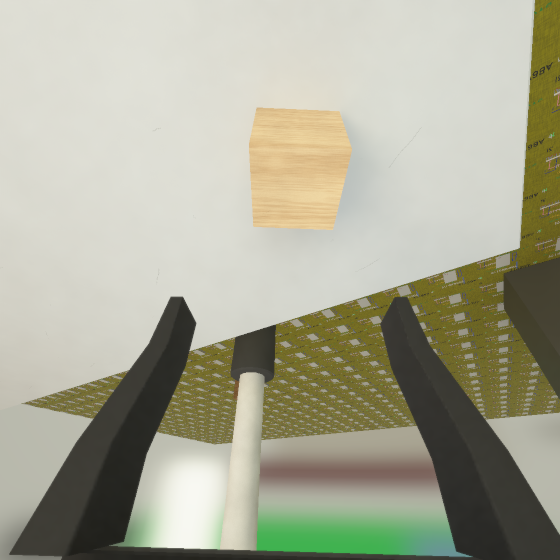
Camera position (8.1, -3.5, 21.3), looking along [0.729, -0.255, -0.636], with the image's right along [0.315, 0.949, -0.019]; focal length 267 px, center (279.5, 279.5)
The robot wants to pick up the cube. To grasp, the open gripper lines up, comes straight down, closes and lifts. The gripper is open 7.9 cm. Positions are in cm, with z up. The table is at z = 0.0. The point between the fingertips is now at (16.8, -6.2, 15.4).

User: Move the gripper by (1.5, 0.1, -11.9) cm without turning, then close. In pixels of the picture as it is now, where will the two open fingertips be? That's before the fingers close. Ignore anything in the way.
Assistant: (241, 184) and (349, 183)

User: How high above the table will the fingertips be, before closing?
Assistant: 3.5 cm

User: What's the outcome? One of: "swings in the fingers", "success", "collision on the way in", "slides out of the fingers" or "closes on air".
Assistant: success

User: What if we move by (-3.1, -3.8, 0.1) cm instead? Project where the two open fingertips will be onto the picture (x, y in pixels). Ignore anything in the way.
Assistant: (47, 285) and (268, 286)

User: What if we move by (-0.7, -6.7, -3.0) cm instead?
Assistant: (85, 274) and (236, 274)
